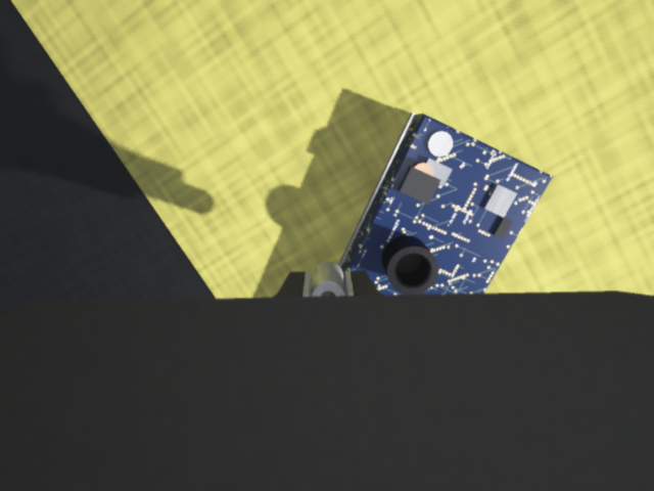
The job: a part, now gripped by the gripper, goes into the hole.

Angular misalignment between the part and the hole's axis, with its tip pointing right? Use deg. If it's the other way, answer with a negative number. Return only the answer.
-0.1

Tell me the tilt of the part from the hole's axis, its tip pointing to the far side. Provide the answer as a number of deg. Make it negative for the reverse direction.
0.1
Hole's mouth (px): (413, 271)
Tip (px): (327, 275)
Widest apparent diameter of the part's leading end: 30 px
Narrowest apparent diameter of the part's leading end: 29 px
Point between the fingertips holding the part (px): (328, 290)
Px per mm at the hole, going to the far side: 2.9
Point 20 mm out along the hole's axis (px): (426, 294)
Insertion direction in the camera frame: [0.00, -0.28, 0.96]
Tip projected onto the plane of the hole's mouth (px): (327, 273)
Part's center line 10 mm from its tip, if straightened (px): (327, 287)
